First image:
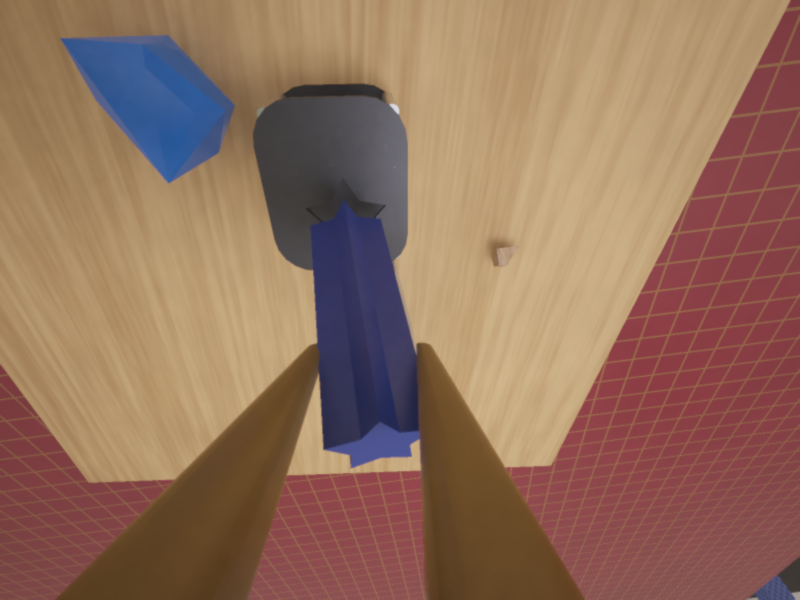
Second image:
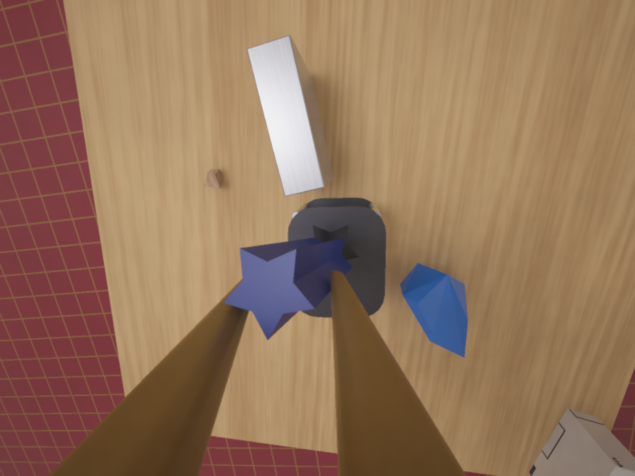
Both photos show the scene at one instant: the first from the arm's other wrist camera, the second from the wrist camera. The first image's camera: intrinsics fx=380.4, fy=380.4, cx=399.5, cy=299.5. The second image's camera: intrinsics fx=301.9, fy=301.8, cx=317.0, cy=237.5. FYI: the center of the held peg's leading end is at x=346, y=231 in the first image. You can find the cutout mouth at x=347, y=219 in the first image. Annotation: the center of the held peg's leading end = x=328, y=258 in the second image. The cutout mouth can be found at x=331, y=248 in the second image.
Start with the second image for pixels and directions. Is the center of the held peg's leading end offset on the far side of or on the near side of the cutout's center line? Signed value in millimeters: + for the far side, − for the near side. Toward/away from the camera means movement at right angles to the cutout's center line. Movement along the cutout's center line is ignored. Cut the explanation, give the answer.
1.5
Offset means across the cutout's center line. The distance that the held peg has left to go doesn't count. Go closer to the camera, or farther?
Closer.
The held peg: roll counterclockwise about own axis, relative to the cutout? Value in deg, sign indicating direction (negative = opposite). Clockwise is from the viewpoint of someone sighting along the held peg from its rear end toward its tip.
0
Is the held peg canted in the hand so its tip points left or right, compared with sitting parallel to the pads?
right
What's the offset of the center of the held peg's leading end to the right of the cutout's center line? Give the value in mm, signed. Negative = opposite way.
-0.2
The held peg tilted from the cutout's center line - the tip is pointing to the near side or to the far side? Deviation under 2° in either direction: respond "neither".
far side
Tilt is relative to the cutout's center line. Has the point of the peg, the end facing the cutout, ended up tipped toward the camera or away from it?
Away from it
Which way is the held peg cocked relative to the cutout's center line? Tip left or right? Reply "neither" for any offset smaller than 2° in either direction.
right
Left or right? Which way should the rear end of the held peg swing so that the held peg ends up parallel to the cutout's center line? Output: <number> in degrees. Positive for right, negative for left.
9
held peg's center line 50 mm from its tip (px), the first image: x=363, y=335
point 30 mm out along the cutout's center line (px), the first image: x=343, y=253
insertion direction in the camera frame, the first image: [-0.08, -0.58, 0.81]
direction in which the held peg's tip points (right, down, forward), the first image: [-0.19, -0.73, 0.65]
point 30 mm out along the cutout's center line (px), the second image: x=326, y=266
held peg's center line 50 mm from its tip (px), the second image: x=302, y=271
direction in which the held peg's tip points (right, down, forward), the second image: [0.23, -0.04, 0.97]
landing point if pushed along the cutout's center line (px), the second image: x=330, y=250
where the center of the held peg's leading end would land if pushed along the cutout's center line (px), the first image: x=348, y=215
